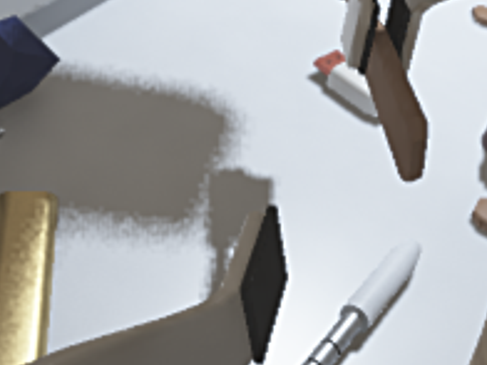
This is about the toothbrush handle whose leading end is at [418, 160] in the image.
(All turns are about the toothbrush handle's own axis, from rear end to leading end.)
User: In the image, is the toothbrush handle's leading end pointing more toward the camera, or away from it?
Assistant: Toward
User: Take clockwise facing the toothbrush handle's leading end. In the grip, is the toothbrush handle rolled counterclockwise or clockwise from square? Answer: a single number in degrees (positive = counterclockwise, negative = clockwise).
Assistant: +7
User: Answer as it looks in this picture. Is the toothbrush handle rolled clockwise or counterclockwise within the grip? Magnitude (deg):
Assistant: 7 deg counterclockwise
